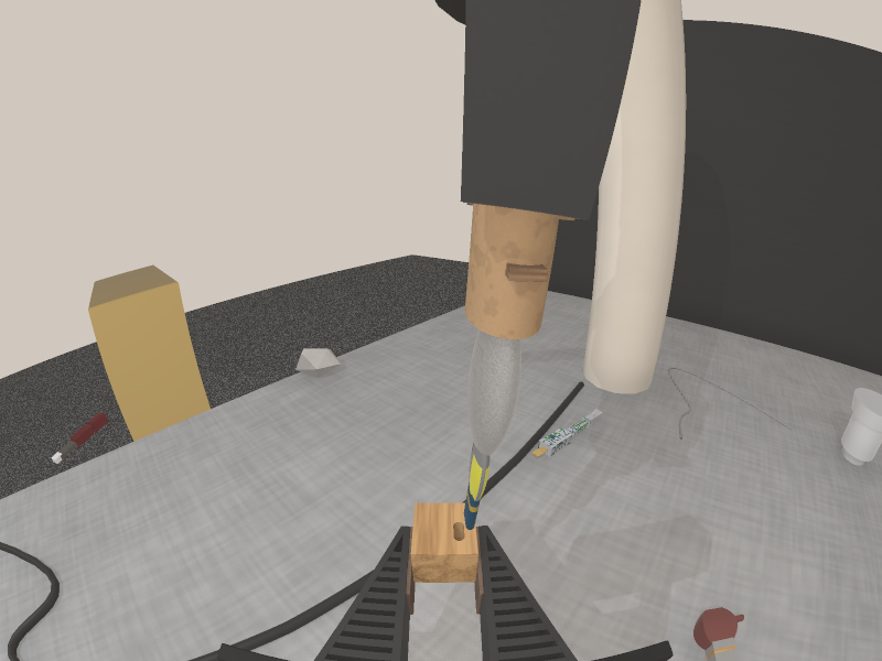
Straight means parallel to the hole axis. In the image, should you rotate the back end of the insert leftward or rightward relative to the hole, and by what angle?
Leftward, 4°
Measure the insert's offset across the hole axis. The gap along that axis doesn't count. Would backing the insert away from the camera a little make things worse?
No
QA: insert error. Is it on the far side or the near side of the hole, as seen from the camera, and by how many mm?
Near side, 4.4 mm
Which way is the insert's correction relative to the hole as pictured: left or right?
Left
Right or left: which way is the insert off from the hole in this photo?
It's off to the right.
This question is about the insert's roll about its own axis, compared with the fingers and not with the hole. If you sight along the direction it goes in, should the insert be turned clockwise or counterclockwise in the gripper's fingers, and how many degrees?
Clockwise, 11 degrees
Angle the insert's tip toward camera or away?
toward
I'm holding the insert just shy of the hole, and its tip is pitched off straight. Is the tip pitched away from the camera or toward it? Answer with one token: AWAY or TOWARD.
AWAY
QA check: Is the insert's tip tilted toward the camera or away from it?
The tip is tilted 10° away from the camera.
